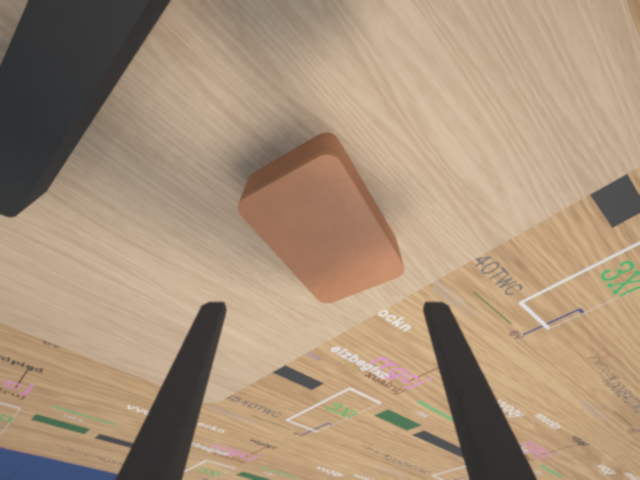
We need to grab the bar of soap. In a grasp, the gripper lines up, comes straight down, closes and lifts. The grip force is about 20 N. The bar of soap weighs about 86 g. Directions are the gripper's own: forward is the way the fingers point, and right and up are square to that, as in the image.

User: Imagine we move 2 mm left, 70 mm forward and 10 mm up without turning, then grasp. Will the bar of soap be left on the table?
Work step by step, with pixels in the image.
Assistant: Open fingertips: (254, 162) and (386, 161)
Their height above the table: 22 mm
Way in: clear.
The fingers overlap it by 3 mm from their tips.
They meet a corner or a slope.
That's too steep for friction to hold.
Answer: Yes.

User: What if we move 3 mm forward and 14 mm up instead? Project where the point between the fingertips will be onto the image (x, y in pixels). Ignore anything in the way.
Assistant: (326, 262)

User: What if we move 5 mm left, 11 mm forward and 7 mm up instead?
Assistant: (305, 260)

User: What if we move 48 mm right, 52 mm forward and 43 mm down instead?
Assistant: (424, 278)

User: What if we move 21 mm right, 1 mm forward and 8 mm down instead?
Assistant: (395, 321)

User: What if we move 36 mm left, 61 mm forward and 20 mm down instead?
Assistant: (247, 230)

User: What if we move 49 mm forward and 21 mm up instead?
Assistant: (323, 161)

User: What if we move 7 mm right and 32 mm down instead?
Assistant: (344, 365)
